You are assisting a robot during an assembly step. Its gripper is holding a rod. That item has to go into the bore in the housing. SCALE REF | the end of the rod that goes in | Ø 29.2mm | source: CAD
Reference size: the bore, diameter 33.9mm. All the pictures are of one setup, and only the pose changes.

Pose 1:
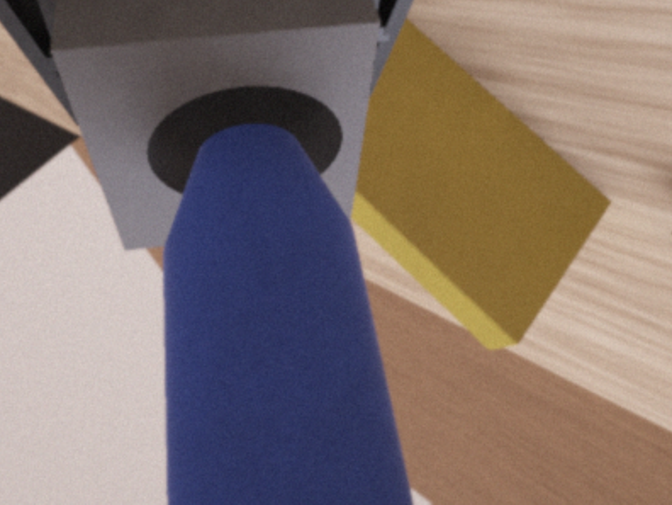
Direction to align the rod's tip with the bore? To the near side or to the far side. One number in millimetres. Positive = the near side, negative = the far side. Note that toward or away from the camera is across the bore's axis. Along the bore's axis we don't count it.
-2.2
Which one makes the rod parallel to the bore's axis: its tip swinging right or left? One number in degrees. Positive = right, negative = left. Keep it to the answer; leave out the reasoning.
0
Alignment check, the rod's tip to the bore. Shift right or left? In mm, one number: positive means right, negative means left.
-0.3
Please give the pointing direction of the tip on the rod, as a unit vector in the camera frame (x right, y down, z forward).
[-0.14, -0.76, 0.64]

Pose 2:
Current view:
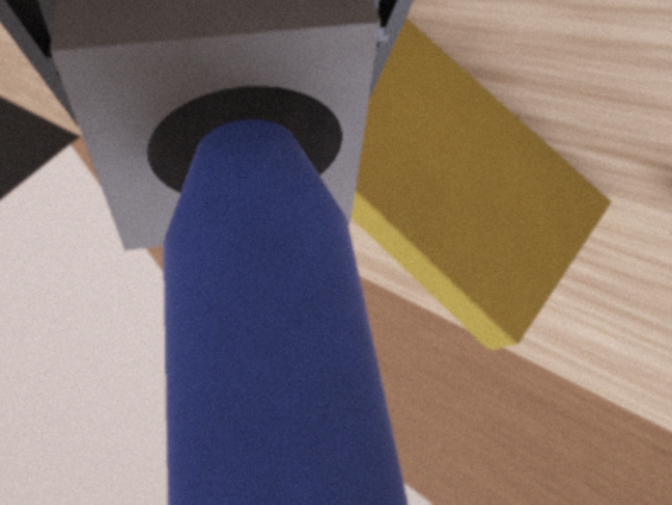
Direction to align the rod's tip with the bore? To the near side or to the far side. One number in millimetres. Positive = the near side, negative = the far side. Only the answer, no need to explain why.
0.0
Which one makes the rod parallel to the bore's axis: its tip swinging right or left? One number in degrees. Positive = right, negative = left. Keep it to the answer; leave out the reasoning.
0
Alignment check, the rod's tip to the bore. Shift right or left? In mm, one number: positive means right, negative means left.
0.0
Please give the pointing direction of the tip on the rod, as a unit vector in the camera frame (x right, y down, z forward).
[-0.14, -0.76, 0.64]

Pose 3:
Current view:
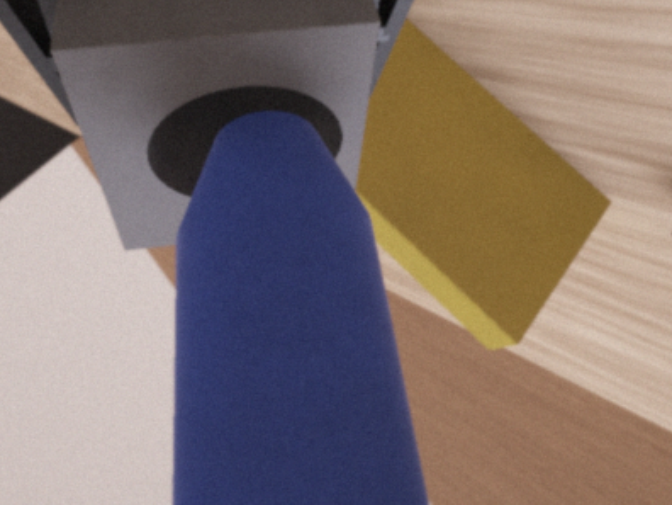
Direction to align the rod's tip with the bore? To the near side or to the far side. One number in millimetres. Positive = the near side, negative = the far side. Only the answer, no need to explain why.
-4.6
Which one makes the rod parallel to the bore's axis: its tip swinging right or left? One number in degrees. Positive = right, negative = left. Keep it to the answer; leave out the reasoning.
-2
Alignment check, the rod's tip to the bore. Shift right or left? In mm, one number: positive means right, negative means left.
-3.4
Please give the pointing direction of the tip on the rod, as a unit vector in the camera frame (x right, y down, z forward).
[-0.11, -0.74, 0.66]

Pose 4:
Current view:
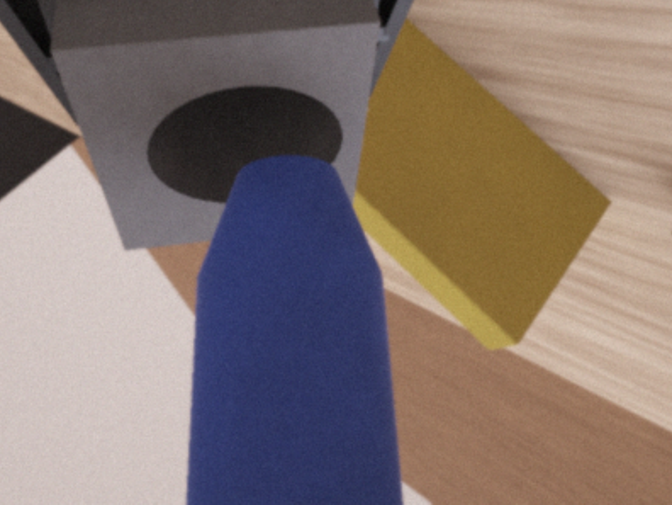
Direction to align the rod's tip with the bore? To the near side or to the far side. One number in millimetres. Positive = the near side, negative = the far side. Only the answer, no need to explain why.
+1.9
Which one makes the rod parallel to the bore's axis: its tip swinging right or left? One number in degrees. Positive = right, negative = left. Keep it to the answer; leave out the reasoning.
-7
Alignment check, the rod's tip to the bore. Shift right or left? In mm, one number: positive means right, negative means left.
-6.4
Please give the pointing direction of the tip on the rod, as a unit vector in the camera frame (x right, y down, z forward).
[-0.03, -0.86, 0.52]
